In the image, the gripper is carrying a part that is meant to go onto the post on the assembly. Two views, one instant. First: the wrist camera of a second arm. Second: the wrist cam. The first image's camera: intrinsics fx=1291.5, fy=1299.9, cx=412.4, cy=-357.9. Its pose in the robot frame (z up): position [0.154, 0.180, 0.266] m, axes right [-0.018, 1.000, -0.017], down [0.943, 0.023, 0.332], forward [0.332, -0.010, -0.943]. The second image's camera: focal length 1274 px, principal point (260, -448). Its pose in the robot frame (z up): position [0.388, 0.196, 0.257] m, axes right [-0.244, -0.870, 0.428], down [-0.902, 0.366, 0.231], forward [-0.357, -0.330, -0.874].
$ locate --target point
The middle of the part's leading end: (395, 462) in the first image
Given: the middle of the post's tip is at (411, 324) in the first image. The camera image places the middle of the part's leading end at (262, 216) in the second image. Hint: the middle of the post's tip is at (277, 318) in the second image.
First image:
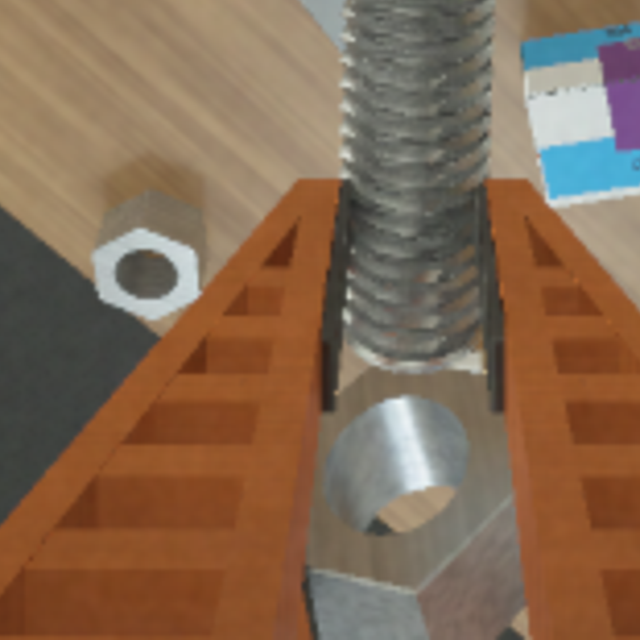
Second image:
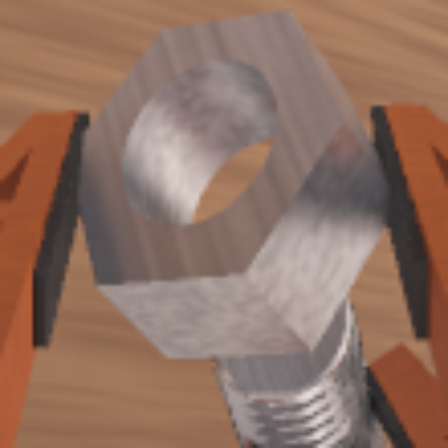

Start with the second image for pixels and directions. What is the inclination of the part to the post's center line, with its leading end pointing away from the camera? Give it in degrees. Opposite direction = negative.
-4.6
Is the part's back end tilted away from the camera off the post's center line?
yes
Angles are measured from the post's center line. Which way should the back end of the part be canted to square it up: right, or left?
It should be canted right.
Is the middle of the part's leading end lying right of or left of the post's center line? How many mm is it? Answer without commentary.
right, 1.3 mm
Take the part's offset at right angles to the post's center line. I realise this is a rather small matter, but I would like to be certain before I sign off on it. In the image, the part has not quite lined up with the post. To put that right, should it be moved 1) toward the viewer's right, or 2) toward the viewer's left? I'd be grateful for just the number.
2
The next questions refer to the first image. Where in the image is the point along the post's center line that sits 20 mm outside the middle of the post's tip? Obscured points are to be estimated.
(407, 491)
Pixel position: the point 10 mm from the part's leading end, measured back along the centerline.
(416, 530)
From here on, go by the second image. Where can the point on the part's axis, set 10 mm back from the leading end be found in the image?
(216, 160)
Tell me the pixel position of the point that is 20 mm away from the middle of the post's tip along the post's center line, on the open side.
(245, 206)
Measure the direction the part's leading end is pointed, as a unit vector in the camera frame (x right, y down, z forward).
[0.44, 0.77, 0.46]
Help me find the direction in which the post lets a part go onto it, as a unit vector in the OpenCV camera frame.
[0.16, 0.85, 0.51]
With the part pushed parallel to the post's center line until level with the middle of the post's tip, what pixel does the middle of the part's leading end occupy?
(288, 309)
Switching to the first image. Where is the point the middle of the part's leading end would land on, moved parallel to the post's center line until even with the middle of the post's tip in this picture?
(398, 322)
